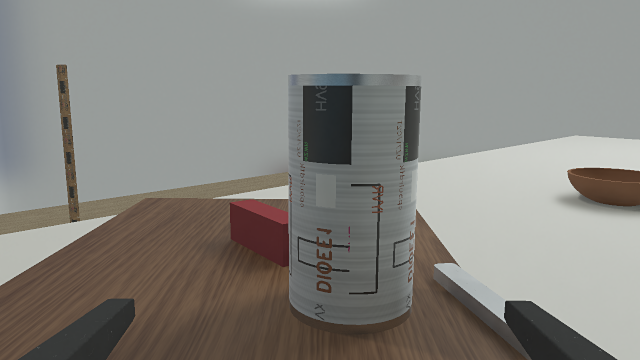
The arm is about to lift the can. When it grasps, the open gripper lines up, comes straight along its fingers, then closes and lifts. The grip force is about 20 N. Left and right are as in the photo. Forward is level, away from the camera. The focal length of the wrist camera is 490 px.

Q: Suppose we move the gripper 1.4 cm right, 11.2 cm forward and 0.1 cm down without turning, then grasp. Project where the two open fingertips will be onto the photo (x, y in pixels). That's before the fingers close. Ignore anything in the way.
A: (252, 206) and (447, 207)

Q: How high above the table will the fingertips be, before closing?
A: 6.0 cm

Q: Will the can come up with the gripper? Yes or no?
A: No

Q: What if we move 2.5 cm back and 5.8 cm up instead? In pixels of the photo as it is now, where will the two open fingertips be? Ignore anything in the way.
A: (62, 68) and (580, 72)

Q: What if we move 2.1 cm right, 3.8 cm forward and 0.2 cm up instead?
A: (240, 249) and (524, 251)

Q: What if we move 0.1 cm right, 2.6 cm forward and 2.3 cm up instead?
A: (165, 194) and (480, 196)
